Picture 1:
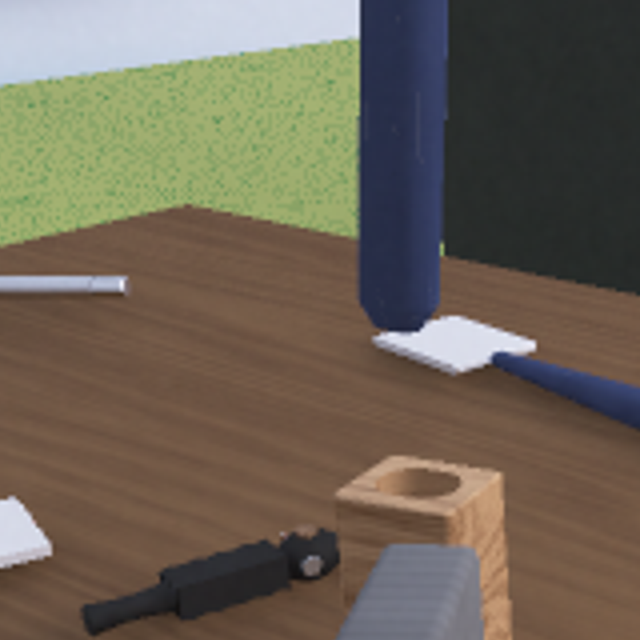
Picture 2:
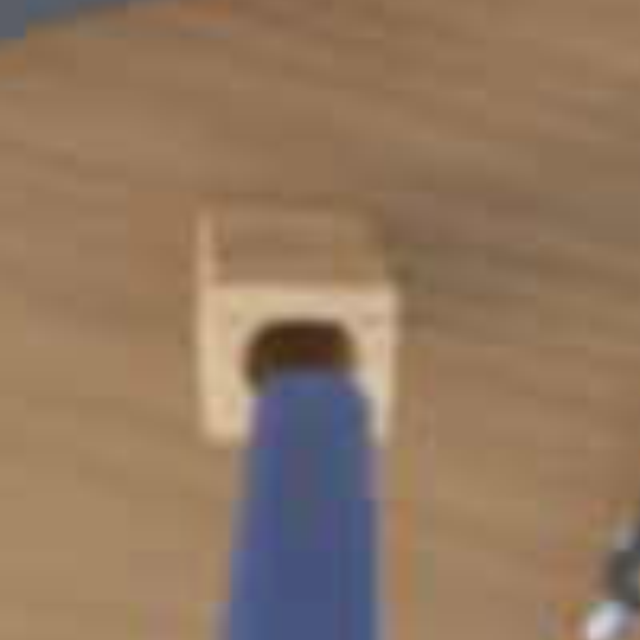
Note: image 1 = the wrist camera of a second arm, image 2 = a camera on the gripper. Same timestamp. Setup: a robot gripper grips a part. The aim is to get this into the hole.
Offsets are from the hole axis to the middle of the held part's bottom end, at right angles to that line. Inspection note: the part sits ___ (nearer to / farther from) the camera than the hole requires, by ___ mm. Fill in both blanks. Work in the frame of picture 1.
Nearer to, 3 mm
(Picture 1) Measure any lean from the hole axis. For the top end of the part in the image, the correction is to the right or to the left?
left
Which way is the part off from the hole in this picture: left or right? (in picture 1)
left
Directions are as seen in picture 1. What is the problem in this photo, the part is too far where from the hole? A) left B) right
A
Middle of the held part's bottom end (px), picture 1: (397, 326)
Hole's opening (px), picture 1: (418, 483)
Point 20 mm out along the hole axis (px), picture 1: (408, 368)
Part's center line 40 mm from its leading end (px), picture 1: (403, 63)
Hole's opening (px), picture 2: (301, 365)
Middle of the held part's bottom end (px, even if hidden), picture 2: (312, 403)
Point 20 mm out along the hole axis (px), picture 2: (313, 413)
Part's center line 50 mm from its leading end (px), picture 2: (301, 601)
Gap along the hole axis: 28 mm
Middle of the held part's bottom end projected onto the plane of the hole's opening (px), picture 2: (295, 336)
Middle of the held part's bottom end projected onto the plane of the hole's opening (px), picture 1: (411, 491)
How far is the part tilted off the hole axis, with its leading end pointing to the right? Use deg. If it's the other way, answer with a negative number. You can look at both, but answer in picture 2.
6
